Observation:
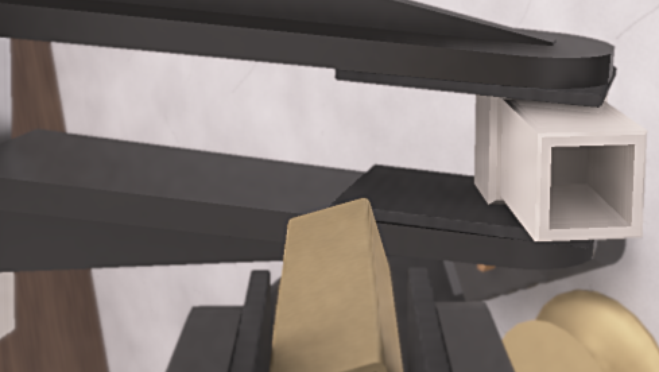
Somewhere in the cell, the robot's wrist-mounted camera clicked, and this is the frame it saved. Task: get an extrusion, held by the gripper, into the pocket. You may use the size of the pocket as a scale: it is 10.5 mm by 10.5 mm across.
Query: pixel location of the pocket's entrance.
[591, 187]

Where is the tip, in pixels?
[339, 247]

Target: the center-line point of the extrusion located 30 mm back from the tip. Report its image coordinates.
[339, 343]

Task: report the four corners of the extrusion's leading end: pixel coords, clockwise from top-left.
[286, 219], [367, 196], [391, 274], [310, 297]

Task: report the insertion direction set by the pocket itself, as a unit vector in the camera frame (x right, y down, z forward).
[-0.12, -0.20, 0.97]

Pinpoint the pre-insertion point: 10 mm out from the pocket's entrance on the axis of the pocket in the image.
[616, 210]

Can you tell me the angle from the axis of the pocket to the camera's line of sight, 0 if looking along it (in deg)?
22.5 degrees

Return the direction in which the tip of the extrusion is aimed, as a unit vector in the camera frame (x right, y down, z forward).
[-0.05, -0.19, 0.98]

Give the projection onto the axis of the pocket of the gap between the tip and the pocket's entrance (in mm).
1.9 mm

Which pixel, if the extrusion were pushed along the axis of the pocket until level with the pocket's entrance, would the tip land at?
[337, 242]

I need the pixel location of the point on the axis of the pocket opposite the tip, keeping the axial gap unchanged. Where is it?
[596, 191]

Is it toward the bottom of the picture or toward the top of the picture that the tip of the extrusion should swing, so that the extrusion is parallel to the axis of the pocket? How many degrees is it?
Up, 0.8 degrees

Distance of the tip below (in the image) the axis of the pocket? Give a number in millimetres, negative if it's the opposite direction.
5.8

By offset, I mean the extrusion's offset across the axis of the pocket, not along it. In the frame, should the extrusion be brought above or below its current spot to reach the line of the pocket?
Above

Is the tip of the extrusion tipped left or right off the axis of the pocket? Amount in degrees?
Right, 4.5 degrees

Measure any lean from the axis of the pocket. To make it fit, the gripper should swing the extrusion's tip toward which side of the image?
Left

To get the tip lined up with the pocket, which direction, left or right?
Right

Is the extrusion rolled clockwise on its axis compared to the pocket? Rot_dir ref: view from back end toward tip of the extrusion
No

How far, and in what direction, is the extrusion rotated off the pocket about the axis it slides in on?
16.0 degrees counterclockwise

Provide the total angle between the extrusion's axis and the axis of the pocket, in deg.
4.5 degrees
